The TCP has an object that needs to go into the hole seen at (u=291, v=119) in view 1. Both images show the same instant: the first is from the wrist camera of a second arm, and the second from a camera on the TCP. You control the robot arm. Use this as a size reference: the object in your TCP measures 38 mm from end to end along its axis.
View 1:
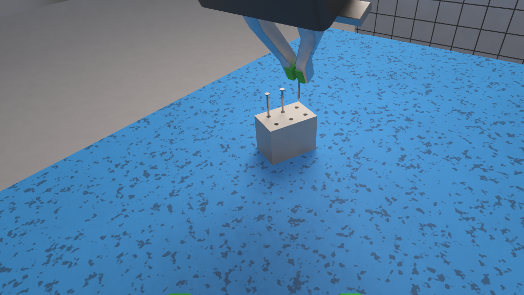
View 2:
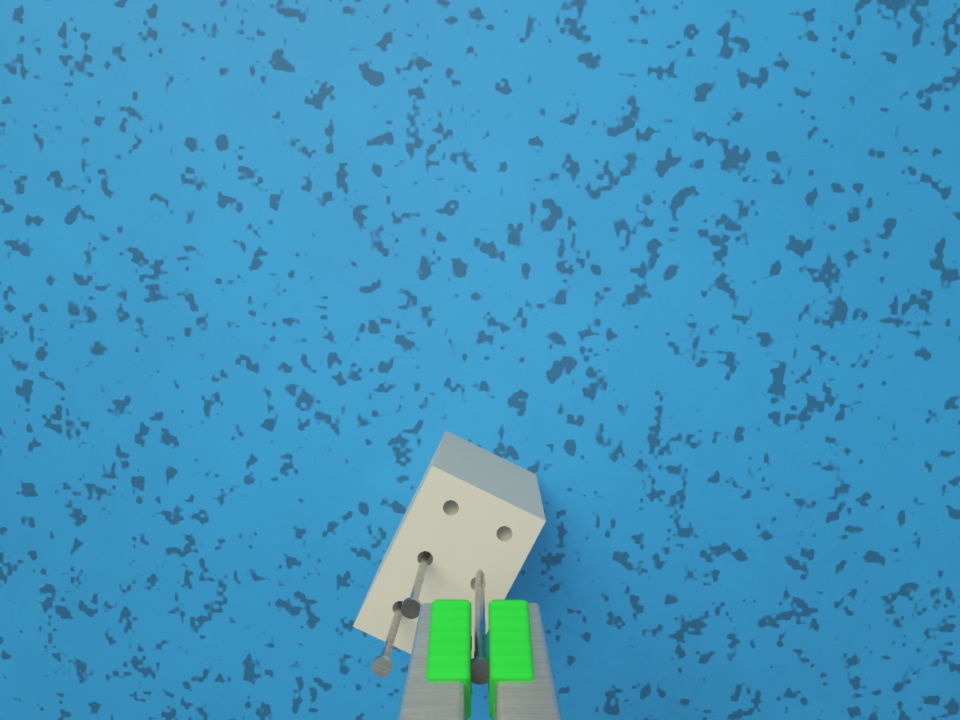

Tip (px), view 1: (298,100)
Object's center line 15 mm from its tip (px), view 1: (298,86)
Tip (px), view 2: (479,568)
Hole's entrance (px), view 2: (478,584)
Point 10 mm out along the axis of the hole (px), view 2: (476,604)
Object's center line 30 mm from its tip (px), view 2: (479,645)
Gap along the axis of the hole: 14.7 mm
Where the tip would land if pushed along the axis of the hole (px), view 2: (481,542)
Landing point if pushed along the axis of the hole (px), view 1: (298,114)
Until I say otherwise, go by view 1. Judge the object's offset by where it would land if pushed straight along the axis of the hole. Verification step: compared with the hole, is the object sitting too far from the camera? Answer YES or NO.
YES
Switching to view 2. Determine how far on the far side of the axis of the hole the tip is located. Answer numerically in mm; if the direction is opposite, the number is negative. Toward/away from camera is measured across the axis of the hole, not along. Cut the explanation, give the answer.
-11.7
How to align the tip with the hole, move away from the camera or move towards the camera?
Away
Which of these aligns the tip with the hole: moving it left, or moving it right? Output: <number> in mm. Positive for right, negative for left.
-0.2
